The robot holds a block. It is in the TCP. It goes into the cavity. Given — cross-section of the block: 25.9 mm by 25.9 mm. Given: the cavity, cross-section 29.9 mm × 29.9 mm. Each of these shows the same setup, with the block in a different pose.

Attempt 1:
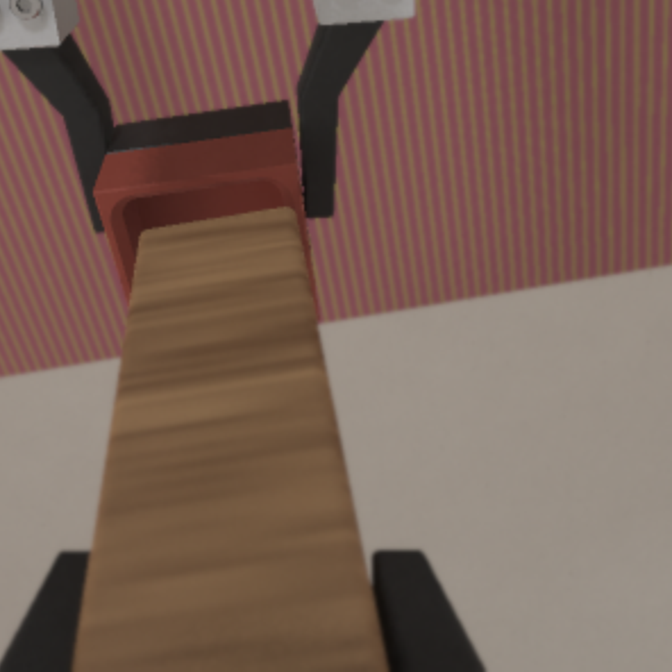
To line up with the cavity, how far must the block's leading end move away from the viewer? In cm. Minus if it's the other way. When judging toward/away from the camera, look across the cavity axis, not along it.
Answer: 0.60

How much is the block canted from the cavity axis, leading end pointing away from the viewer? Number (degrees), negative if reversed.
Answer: 3

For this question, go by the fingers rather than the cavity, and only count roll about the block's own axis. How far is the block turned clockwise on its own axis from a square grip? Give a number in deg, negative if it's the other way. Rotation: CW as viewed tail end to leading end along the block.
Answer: -9

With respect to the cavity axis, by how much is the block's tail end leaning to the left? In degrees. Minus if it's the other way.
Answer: -2

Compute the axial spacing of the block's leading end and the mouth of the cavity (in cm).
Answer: 1.23

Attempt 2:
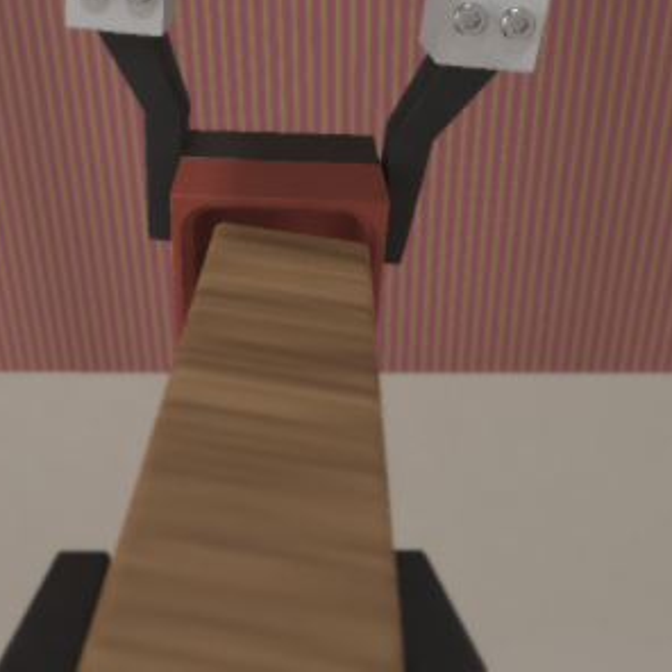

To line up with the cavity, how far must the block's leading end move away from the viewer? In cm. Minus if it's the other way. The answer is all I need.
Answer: 0.17

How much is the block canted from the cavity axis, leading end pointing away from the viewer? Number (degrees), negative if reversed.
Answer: 3

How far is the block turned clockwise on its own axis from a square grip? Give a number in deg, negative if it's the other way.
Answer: 6

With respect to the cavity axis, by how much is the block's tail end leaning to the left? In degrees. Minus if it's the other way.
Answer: 3

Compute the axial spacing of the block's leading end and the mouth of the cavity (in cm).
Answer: 0.39

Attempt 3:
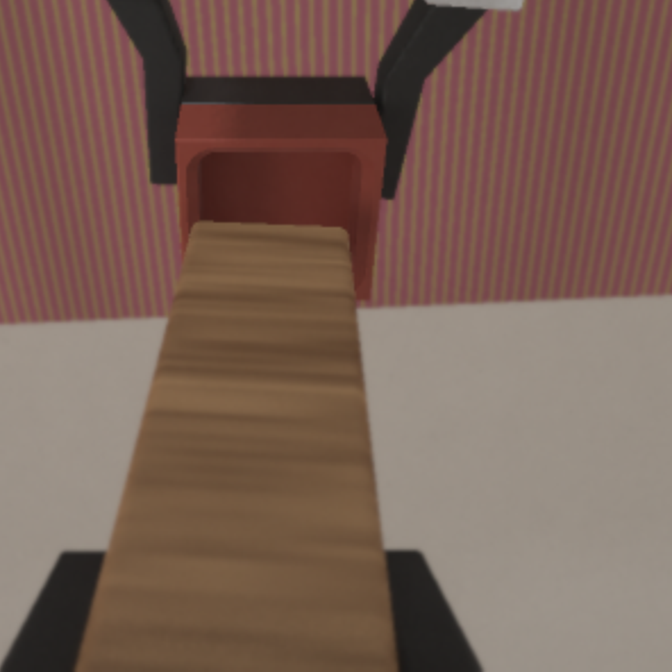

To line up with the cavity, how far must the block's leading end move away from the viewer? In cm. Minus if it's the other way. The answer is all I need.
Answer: -0.29

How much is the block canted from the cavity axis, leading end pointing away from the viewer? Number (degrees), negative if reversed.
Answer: 6

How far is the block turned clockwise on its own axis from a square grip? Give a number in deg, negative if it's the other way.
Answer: 0

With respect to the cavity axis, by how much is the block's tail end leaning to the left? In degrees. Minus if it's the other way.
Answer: 4

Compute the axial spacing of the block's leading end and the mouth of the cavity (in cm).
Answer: 1.32

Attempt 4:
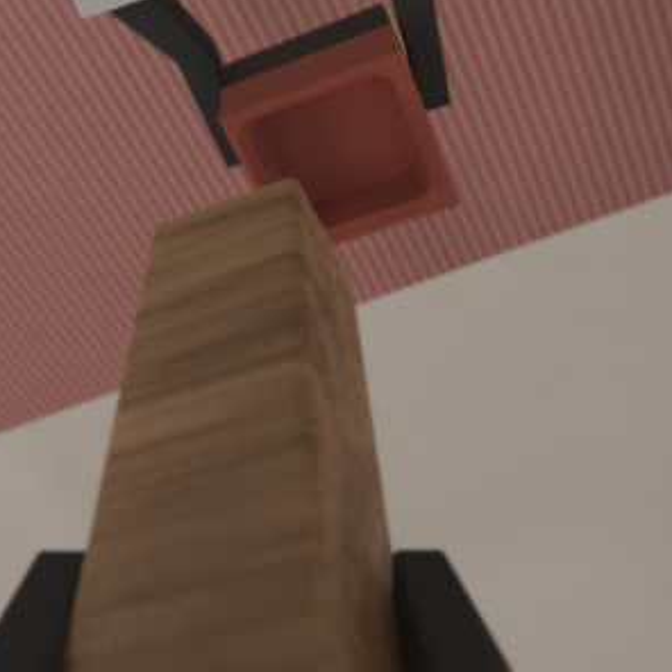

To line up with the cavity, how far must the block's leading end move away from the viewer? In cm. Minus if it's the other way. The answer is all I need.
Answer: -0.11

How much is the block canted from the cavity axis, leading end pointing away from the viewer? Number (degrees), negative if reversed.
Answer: -2

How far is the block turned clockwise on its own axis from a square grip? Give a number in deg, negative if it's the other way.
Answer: -25

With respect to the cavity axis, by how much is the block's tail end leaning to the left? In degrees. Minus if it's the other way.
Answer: 0

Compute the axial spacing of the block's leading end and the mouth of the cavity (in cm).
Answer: 2.58

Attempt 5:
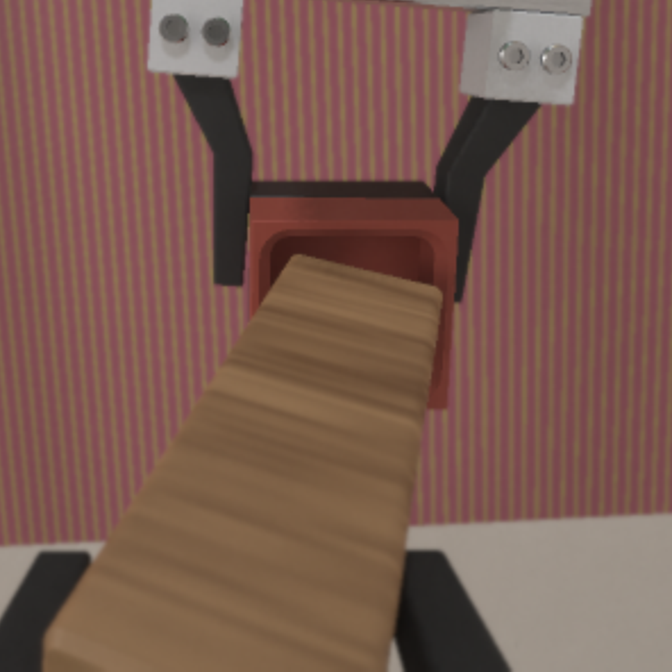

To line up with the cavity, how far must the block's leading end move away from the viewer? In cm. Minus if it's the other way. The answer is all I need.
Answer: 0.02

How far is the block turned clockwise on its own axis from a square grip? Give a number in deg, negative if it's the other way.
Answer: 6

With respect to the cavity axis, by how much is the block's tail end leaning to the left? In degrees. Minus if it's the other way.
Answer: 18

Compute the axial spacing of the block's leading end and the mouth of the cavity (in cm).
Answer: 0.67

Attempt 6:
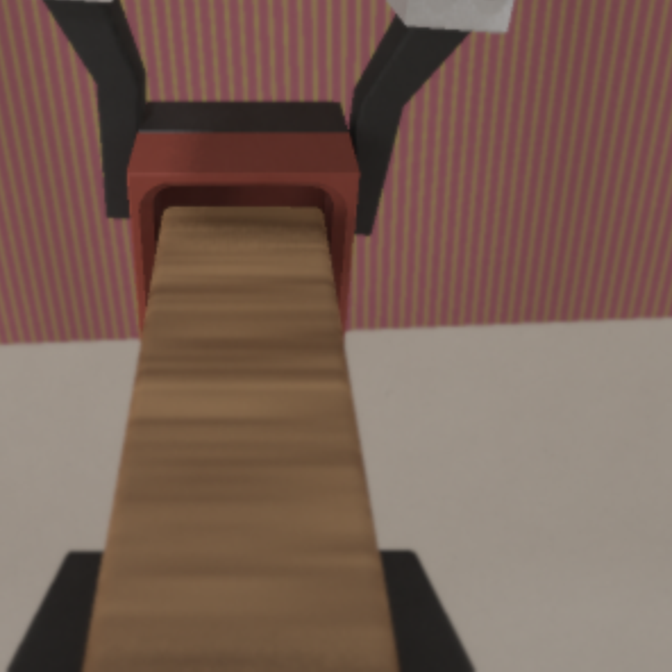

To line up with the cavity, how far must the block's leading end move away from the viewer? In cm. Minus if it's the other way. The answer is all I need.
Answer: 0.00

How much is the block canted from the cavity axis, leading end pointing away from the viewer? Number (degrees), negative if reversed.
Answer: 0

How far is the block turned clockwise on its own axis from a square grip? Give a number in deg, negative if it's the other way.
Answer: 0

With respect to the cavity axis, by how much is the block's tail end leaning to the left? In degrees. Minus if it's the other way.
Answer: 0

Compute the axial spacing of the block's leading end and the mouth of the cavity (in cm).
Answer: 0.01

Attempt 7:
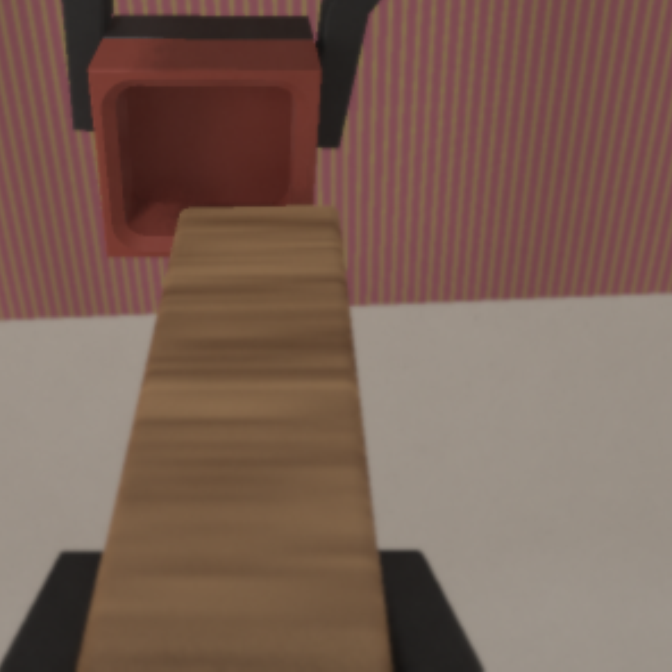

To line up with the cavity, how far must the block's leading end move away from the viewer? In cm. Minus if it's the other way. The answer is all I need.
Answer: -1.43

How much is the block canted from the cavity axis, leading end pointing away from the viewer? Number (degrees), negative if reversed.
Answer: 0

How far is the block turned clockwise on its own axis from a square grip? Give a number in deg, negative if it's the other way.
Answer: -4

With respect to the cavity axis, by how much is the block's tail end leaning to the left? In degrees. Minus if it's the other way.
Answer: 3

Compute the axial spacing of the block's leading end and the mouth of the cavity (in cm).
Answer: 0.75

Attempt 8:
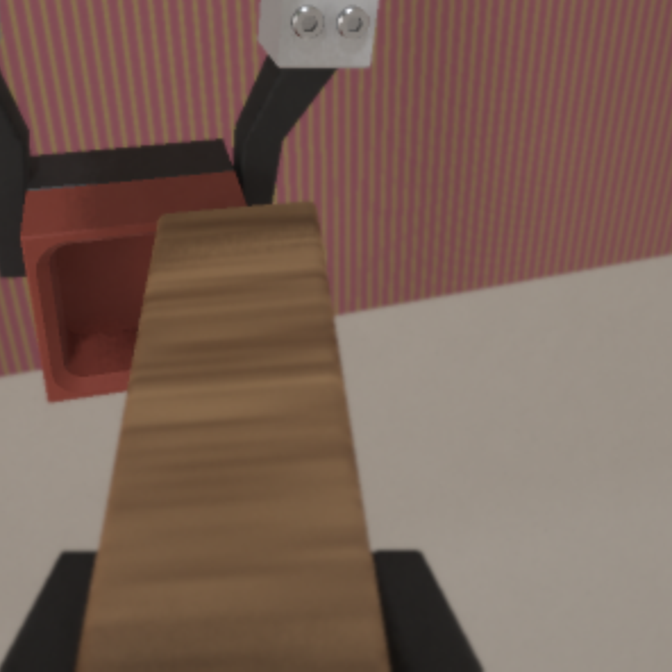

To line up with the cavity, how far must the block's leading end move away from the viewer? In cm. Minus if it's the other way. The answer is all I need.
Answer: 0.70

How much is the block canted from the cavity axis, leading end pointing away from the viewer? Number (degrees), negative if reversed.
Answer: 1

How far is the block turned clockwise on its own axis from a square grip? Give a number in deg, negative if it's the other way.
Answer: -6

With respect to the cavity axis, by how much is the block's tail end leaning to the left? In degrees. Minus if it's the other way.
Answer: 11

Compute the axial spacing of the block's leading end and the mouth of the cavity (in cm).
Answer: 0.27
